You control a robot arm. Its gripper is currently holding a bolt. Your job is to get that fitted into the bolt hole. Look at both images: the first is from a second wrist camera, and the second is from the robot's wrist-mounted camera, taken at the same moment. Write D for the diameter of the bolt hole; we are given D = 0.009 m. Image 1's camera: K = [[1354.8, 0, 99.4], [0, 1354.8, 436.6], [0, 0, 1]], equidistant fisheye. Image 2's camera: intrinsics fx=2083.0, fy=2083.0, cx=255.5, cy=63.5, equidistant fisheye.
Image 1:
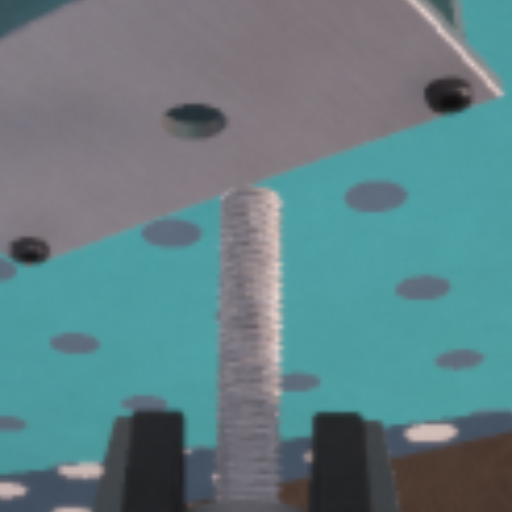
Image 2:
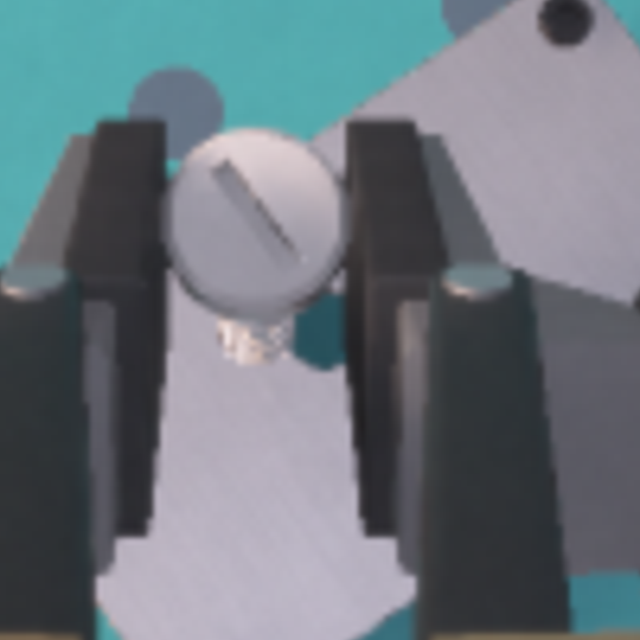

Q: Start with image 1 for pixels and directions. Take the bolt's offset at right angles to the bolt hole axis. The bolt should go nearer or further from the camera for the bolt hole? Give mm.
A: Further, 2 mm.
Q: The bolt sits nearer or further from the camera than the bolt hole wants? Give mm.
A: Nearer, 2 mm.
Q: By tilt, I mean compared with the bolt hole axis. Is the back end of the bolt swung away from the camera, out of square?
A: Yes
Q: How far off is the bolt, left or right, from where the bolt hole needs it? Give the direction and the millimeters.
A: 7 mm right
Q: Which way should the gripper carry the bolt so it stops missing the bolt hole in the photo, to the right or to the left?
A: It should carry it to the left.
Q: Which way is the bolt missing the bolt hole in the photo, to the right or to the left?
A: It's missing it to the right.
